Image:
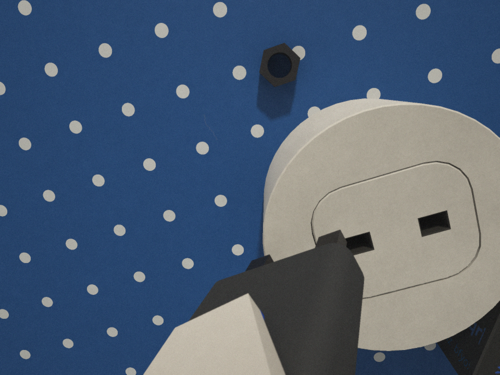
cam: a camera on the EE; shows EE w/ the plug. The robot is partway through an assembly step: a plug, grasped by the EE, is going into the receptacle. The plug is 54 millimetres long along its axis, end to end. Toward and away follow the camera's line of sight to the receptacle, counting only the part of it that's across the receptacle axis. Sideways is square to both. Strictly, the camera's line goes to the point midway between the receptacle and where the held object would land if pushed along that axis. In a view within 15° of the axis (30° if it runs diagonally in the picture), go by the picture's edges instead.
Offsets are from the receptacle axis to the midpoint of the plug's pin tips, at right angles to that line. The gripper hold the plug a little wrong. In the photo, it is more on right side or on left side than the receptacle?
Left side

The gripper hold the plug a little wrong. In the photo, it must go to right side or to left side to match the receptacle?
Right side

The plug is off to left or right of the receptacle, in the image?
Left

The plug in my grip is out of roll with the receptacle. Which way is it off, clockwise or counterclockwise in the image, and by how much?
Counterclockwise, by 11.6°.

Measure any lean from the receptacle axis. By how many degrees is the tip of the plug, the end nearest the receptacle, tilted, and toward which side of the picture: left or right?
17.5° to the right

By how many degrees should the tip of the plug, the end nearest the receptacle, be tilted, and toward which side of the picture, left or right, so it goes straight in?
17.5° to the left
